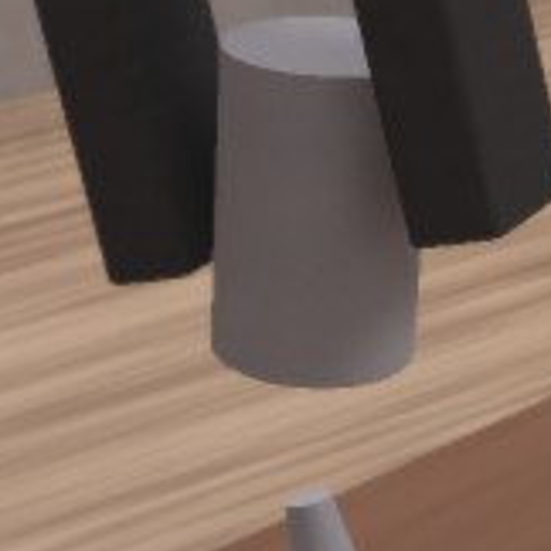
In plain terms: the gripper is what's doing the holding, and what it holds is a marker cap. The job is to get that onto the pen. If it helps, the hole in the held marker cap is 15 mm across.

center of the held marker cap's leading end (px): (312, 350)
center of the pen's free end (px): (307, 498)
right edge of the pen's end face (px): (330, 492)
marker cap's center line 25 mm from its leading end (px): (325, 82)
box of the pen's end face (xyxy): [285, 490, 330, 507]

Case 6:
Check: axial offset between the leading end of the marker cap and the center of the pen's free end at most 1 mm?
no
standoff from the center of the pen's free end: 13.4 mm
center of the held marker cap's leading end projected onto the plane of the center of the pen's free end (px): (347, 489)
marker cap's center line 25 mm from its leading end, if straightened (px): (244, 80)

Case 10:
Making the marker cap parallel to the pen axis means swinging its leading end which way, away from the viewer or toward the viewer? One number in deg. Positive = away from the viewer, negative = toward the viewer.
-10

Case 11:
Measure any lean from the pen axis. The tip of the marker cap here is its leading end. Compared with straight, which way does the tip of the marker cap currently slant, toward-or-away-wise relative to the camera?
Away from the camera

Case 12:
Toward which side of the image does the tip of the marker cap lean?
Left

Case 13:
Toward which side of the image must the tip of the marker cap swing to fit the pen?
Right
